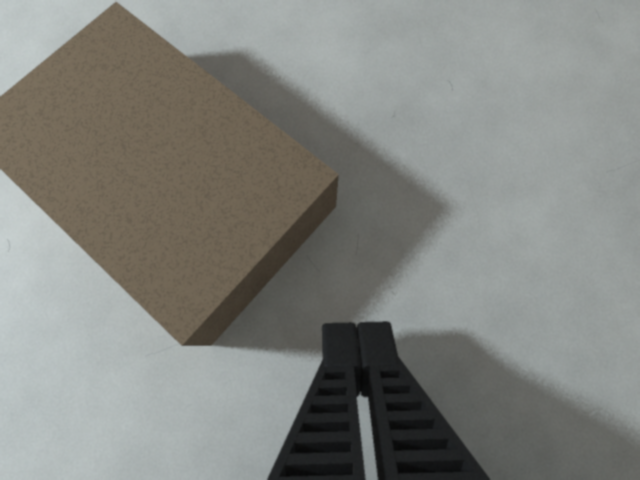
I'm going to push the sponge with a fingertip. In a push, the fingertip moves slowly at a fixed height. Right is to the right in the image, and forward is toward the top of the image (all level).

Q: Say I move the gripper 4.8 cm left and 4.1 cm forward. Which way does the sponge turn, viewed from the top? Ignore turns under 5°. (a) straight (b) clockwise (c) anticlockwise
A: a

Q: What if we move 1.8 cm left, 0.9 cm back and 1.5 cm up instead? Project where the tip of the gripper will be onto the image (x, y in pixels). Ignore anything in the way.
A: (296, 371)

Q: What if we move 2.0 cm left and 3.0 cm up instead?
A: (287, 336)

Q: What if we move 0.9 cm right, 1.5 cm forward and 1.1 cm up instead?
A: (388, 286)
